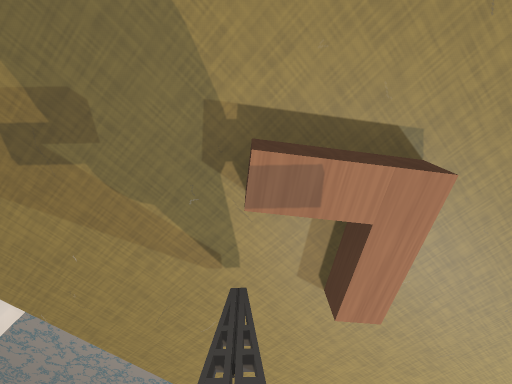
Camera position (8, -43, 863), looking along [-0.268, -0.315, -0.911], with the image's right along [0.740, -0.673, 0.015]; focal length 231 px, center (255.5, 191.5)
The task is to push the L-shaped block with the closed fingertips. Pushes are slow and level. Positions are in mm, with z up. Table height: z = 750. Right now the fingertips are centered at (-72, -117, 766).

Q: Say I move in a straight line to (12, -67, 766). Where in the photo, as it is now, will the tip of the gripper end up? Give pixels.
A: (300, 127)

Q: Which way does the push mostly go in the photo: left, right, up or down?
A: up

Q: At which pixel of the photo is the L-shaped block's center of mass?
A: (352, 222)

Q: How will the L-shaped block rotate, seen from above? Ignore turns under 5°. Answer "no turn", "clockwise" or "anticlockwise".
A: clockwise

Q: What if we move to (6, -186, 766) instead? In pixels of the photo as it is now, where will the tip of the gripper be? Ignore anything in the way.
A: (418, 290)
